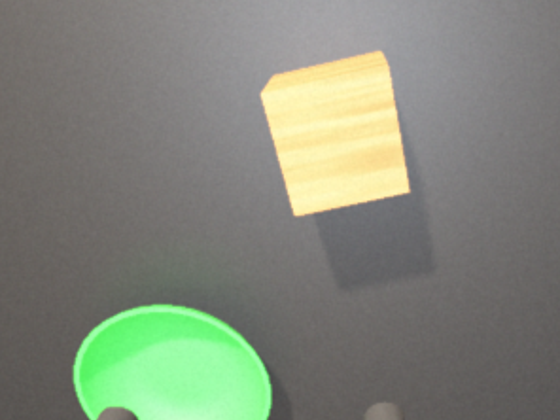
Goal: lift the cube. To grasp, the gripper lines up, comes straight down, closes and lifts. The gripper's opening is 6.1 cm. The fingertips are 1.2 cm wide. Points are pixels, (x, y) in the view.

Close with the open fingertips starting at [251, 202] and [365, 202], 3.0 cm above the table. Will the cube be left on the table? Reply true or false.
true
